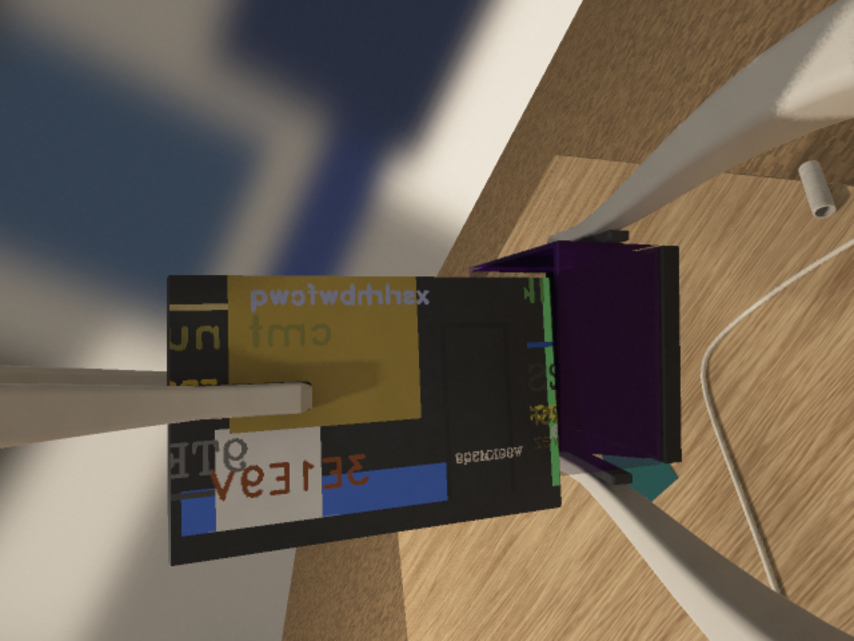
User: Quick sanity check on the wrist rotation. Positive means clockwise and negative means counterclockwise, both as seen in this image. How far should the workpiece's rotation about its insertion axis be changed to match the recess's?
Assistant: 3°
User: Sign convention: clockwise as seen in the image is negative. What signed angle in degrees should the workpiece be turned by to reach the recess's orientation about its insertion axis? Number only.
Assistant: -3
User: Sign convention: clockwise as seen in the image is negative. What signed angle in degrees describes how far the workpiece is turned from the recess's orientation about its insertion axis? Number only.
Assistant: 3
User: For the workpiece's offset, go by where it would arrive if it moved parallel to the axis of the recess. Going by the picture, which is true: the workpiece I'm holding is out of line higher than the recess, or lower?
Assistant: lower
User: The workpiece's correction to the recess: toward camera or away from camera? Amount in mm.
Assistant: Away from camera, 4 mm.
